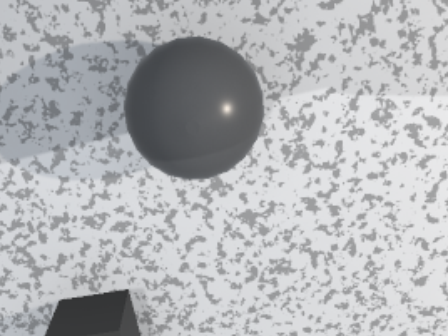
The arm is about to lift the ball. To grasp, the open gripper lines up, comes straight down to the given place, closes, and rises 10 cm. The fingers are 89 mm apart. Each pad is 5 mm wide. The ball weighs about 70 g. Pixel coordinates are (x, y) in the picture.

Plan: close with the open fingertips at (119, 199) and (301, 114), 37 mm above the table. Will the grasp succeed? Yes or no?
No
